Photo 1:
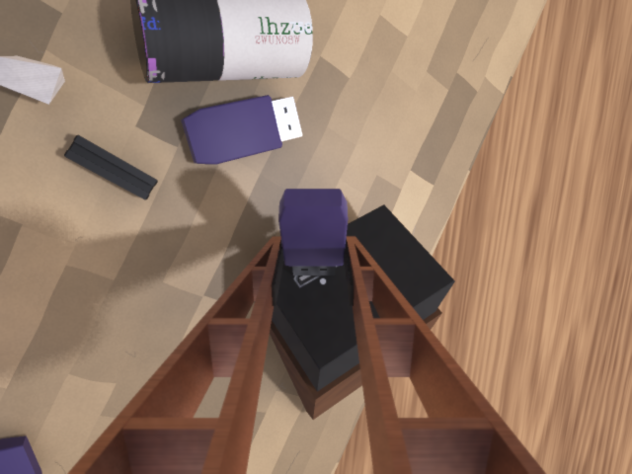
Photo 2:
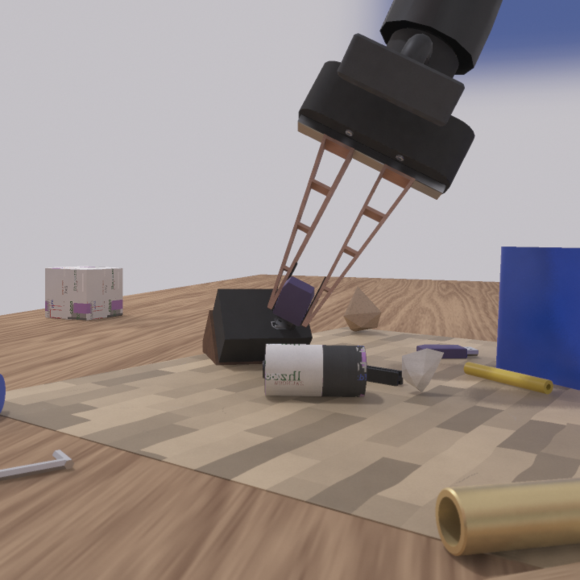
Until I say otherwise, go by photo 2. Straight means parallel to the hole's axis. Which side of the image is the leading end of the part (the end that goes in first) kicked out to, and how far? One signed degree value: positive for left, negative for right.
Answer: 2°
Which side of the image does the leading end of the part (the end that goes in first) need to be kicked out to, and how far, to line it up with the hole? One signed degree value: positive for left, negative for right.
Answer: -2°
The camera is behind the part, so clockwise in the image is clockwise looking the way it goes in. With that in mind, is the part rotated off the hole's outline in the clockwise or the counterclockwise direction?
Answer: It's rotated off in the clockwise direction.
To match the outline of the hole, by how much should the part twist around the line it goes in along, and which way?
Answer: Anticlockwise, 33°.
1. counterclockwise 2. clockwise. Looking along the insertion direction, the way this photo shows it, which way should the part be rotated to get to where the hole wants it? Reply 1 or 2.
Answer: 1
